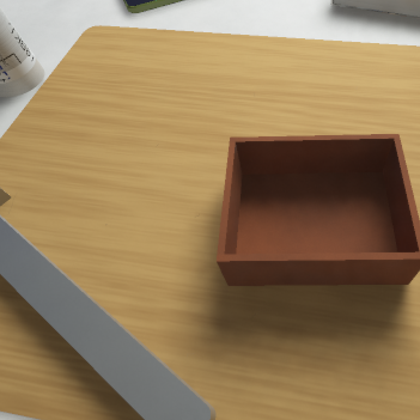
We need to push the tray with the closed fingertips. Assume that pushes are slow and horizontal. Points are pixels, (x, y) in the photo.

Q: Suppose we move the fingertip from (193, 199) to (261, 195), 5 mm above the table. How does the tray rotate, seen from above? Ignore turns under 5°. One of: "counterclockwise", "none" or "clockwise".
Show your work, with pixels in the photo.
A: In the photo, it goes mostly right.
The center of mass is at (315, 212). Projected to the push's height, it's at (314, 219).
The push's line passes above the center of mass.
Pushing right, above the center of mass, turns it clockwise.
Answer: clockwise
